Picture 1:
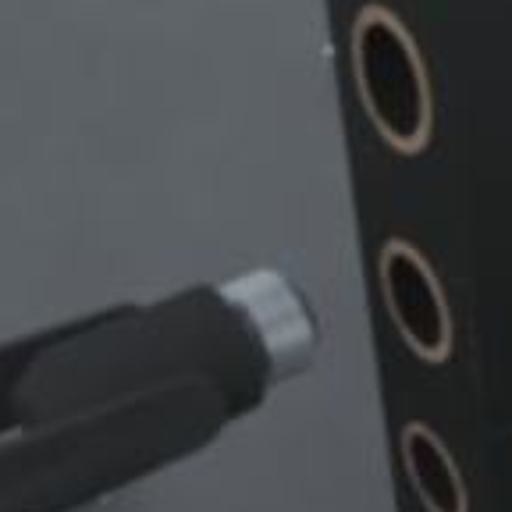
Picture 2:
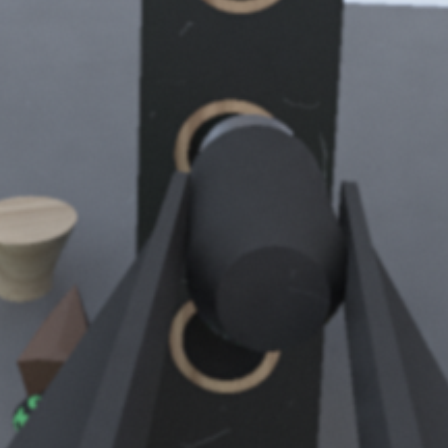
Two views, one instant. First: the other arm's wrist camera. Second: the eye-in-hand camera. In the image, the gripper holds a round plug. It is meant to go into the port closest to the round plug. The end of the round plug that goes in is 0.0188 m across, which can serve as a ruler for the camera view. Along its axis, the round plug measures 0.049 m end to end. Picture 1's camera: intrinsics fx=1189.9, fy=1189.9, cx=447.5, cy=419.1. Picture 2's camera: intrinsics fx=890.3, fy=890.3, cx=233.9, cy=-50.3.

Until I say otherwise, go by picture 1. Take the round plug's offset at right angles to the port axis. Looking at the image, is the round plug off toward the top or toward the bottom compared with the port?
It's off toward the top of the image.
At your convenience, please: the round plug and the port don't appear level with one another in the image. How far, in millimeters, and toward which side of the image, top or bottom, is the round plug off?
Toward the top, 5.9 mm
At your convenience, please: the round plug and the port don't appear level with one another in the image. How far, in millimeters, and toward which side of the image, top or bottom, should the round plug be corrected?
Toward the bottom, 5.9 mm
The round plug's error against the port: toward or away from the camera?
Toward
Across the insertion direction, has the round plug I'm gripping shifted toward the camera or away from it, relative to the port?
It has shifted toward the camera.
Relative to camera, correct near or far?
Far
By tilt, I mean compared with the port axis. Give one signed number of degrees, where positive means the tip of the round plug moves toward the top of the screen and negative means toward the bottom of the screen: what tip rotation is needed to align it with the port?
-2.5
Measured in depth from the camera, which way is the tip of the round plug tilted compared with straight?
Away from the camera
